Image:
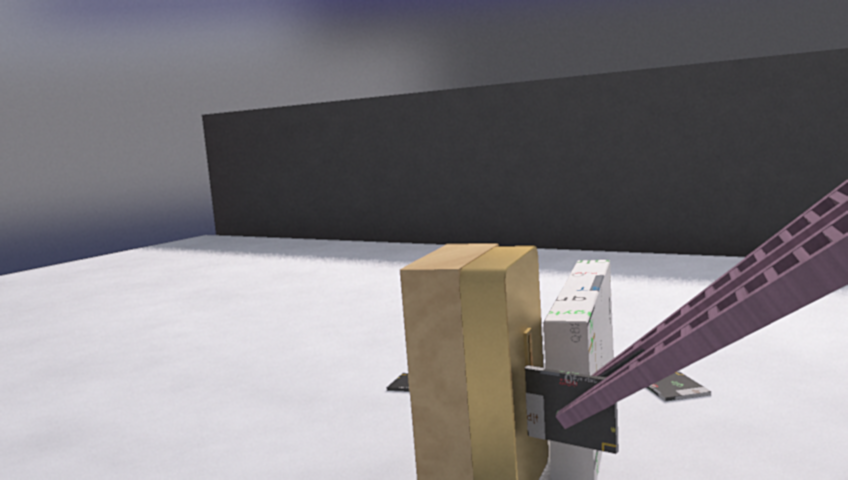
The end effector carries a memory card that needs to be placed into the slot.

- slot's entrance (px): [531, 370]
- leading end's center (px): [527, 400]
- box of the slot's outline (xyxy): [528, 333, 534, 407]
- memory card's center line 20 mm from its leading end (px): [581, 410]
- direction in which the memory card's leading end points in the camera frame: [-0.80, -0.04, 0.60]
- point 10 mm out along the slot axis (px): [560, 371]
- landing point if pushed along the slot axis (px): [526, 400]
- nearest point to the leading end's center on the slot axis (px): [532, 370]
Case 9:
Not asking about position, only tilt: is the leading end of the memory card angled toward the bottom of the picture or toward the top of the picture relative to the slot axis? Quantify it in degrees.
up, 6 degrees
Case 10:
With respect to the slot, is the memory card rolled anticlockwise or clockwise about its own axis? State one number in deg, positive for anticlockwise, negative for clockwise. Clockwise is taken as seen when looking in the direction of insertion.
-1
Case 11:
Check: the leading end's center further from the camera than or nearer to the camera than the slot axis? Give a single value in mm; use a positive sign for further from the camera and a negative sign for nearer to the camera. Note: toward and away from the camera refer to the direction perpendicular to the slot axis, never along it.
-6.5
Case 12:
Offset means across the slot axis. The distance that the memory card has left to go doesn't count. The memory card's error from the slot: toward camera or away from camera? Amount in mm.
Toward camera, 6.5 mm.
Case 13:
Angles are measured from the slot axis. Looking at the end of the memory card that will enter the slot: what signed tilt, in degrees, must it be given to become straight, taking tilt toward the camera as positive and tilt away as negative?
15°
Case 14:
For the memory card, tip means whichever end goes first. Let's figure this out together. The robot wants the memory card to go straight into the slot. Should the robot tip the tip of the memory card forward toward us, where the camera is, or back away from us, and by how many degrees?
Forward toward us, 15 degrees.
